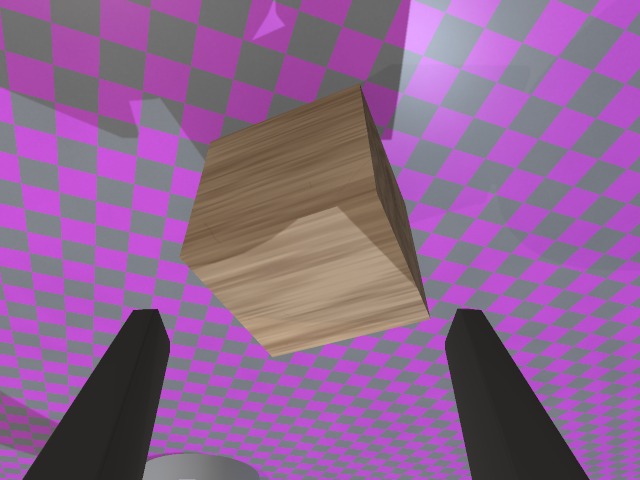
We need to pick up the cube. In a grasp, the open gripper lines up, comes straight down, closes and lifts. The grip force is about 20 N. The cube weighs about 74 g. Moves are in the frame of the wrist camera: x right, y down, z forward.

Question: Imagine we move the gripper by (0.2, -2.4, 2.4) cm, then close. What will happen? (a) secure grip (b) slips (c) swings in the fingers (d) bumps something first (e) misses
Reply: a

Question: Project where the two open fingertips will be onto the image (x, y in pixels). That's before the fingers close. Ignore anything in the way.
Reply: (197, 229) and (434, 229)

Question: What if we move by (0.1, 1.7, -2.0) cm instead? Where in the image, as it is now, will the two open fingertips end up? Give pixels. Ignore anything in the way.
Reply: (136, 431) and (483, 428)
